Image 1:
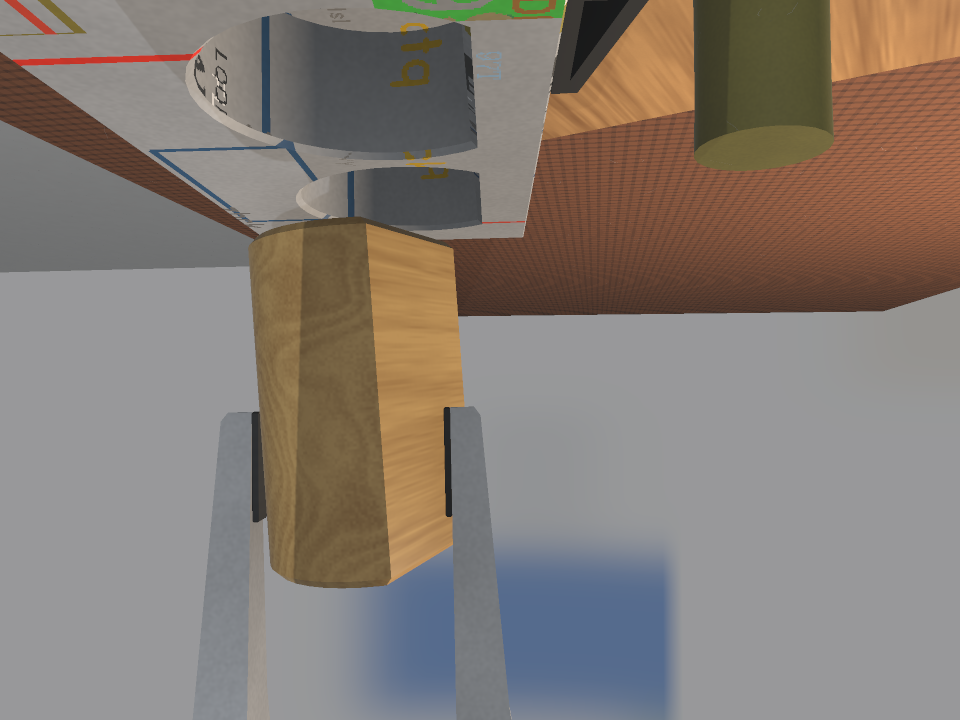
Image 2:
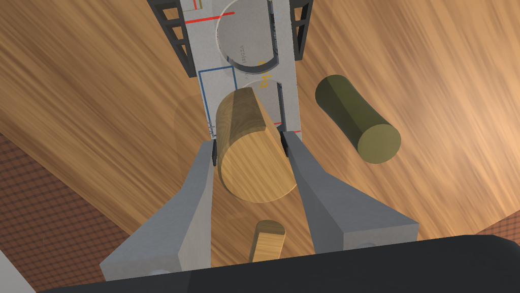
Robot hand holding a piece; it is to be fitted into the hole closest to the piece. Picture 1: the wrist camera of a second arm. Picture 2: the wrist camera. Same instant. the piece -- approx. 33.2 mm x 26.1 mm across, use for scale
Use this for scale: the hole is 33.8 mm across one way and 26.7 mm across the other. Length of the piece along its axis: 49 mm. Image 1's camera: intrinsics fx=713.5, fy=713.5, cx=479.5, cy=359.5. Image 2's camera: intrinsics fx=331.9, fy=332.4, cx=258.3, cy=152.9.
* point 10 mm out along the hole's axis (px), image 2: [266, 119]
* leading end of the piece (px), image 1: [360, 238]
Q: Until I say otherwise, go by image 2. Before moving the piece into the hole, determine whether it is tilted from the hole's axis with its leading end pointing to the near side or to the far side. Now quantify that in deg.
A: near side, 2.9°
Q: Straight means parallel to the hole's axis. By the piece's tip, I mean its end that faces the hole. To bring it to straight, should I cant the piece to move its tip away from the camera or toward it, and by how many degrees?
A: Tip away from the camera, 2.9°
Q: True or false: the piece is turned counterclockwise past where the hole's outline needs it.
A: True
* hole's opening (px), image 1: [413, 203]
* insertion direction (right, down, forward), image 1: [-0.02, -1.00, 0.06]
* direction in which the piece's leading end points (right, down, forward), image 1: [-0.07, -1.00, 0.01]
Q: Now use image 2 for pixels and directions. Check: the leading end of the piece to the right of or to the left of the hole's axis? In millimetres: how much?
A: left, 8.3 mm
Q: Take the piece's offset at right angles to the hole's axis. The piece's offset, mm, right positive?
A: -8.3 mm
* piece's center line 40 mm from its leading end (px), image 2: [259, 156]
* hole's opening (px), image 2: [264, 113]
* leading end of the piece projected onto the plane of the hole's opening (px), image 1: [359, 204]
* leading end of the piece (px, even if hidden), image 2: [248, 118]
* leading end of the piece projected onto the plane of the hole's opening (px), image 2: [248, 115]
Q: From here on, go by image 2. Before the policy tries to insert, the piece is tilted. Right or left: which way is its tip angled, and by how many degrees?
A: Left, 2.6 degrees
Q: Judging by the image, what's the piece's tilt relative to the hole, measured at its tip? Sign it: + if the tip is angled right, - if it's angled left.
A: -2.6°
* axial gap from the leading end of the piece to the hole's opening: 5.2 mm
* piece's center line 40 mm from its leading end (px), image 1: [378, 496]
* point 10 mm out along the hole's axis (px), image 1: [414, 267]
